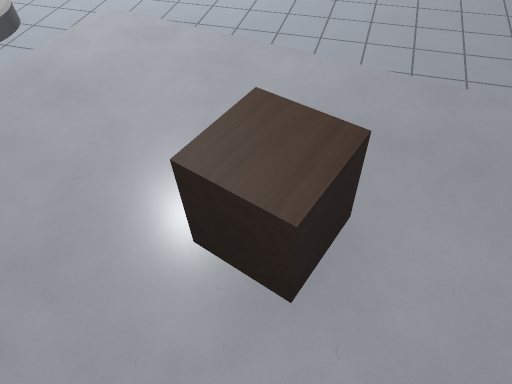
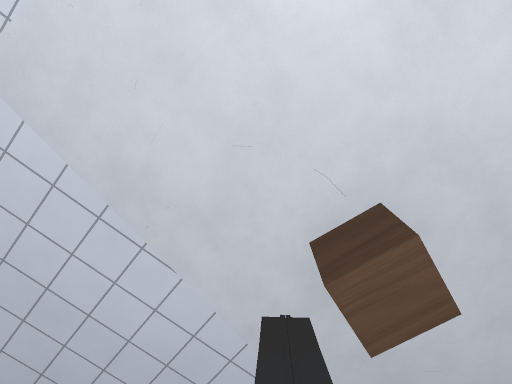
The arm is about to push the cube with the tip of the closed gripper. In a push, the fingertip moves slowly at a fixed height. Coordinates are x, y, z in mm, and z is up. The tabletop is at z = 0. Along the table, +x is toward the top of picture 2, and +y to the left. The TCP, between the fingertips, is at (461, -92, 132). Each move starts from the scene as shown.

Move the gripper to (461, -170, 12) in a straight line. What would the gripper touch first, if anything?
The cube

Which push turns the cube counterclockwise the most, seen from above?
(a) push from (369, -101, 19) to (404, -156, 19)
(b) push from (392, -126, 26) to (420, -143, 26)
(a)

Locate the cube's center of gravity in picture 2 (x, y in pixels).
(376, 274)
